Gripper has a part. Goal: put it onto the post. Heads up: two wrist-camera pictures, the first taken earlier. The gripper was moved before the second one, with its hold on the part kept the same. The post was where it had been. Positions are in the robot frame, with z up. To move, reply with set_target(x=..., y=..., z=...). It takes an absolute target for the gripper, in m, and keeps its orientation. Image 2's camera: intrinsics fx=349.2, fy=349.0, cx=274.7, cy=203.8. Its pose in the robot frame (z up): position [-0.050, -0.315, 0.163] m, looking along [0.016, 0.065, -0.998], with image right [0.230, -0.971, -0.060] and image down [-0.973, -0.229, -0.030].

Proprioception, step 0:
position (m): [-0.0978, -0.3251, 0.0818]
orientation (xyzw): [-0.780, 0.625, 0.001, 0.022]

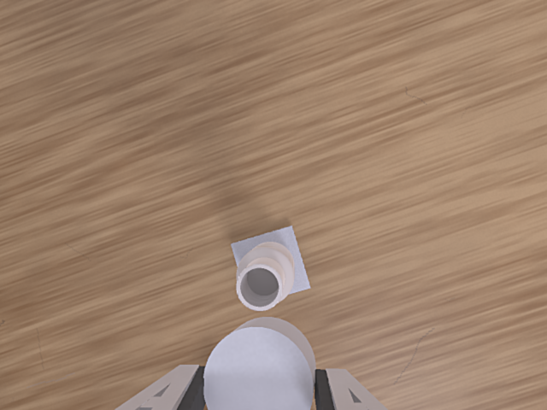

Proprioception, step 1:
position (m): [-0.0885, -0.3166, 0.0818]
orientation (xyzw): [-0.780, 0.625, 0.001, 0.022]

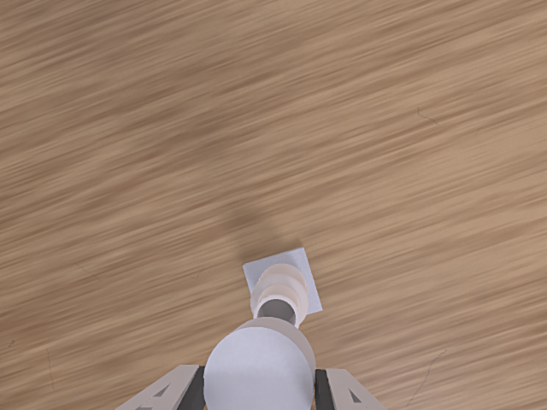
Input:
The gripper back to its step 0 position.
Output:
set_target(x=-0.0978, y=-0.3251, z=0.0818)
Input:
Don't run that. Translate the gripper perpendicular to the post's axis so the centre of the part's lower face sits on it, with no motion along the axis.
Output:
set_target(x=-0.0887, y=-0.3164, z=0.0818)
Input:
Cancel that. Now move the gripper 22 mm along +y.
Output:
set_target(x=-0.0885, y=-0.2946, z=0.0818)
